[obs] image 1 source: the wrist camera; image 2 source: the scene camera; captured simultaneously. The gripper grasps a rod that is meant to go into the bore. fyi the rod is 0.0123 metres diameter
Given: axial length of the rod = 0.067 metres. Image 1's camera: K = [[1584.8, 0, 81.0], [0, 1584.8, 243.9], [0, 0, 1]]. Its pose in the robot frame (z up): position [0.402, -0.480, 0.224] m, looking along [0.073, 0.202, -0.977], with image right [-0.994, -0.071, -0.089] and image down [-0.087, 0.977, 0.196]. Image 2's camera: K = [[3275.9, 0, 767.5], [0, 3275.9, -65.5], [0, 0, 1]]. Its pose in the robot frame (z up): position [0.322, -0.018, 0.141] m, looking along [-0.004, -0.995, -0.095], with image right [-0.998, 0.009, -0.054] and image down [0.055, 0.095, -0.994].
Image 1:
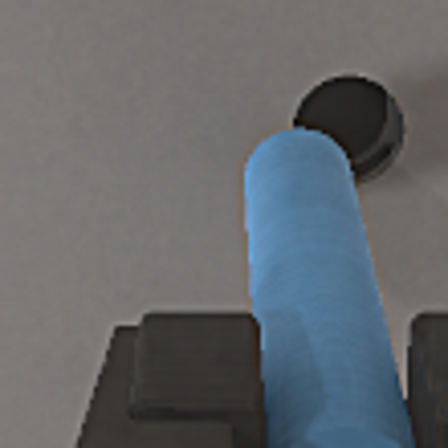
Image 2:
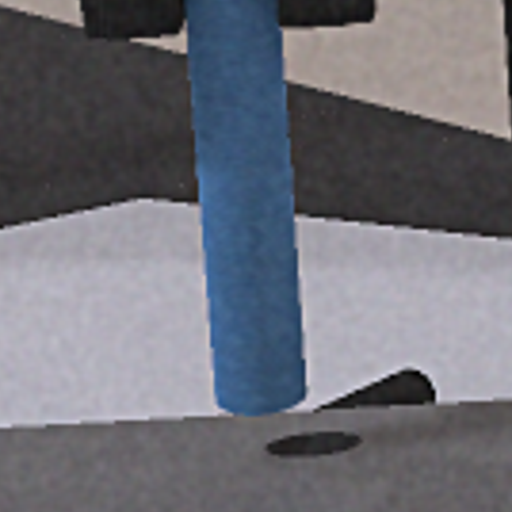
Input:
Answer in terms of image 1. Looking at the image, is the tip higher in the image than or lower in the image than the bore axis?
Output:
Lower
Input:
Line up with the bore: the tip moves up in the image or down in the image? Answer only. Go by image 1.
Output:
Up
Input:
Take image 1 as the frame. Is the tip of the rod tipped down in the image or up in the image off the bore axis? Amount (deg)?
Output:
Up, 12 degrees
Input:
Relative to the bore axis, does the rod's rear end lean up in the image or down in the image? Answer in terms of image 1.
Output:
Down
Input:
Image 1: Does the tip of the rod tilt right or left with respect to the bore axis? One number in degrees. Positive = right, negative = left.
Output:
-1
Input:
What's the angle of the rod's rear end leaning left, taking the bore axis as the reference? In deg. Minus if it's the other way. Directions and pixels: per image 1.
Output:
-1
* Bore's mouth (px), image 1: [348, 131]
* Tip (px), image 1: [297, 178]
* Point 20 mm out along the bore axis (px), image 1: [362, 154]
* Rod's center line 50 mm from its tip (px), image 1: [328, 388]
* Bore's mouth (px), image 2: [313, 444]
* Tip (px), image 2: [261, 395]
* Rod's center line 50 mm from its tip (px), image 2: [235, 46]
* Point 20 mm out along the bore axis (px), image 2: [304, 300]
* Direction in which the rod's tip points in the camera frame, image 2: [0.02, 0.95, 0.30]
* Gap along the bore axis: 8.3 mm
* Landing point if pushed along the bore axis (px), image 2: [265, 456]
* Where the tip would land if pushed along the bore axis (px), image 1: [294, 168]
